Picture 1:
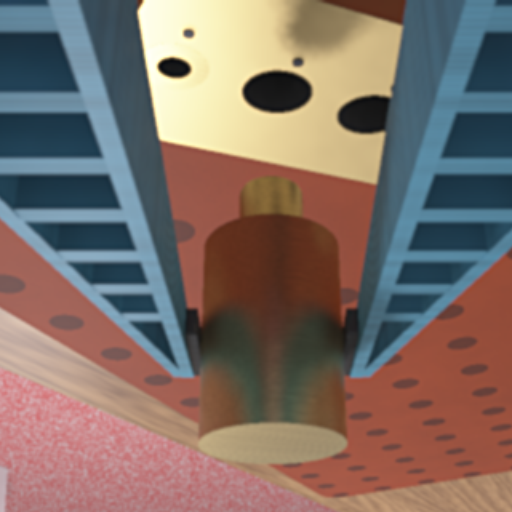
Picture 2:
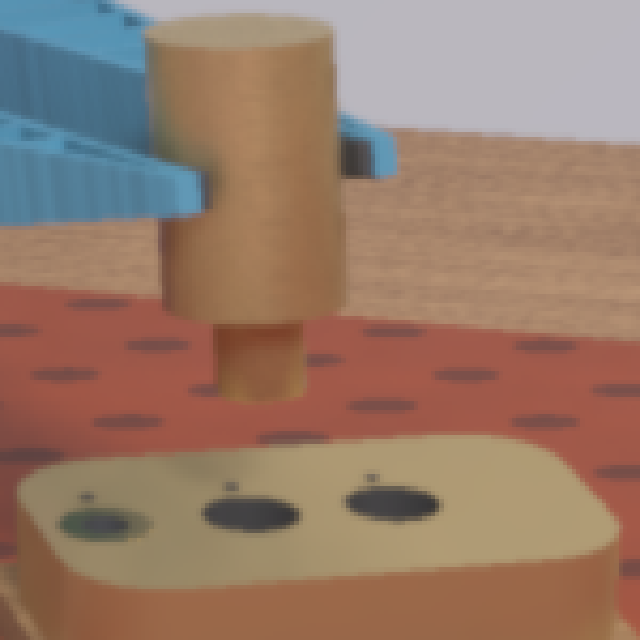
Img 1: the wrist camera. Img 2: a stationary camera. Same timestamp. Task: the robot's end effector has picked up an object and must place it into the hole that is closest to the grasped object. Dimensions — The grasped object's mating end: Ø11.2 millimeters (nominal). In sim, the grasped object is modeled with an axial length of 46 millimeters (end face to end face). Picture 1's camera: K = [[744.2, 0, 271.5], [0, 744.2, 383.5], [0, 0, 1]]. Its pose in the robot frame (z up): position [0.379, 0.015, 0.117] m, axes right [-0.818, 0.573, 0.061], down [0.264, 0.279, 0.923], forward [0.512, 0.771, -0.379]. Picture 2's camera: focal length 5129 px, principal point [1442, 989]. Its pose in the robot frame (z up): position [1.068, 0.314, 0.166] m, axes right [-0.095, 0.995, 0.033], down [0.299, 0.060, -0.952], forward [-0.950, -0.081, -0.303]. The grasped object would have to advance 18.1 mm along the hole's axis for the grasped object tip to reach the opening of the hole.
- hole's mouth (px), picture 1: [277, 92]
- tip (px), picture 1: [271, 194]
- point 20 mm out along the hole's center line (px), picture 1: [277, 195]
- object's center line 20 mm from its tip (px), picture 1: [271, 295]
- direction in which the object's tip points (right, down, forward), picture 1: [-0.01, -0.94, 0.35]
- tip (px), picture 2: [262, 392]
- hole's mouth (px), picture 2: [251, 514]
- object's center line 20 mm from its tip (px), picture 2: [252, 237]
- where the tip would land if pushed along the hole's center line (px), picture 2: [260, 524]
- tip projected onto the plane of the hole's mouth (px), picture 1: [271, 104]
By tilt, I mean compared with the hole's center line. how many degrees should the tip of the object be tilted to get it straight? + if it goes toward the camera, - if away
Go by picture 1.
+7°
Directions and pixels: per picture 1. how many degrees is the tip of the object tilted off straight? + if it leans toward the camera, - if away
-7°
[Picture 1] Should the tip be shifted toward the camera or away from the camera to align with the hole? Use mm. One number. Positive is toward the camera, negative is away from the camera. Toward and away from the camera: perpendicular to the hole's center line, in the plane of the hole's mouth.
3.4
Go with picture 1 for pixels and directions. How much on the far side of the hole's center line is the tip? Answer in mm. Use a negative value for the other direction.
3.4
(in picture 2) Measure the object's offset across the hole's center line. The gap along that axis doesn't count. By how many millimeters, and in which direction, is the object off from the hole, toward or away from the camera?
3.4 mm toward the camera
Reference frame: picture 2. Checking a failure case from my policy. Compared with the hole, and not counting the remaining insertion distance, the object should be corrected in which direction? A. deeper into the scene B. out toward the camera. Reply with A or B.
A
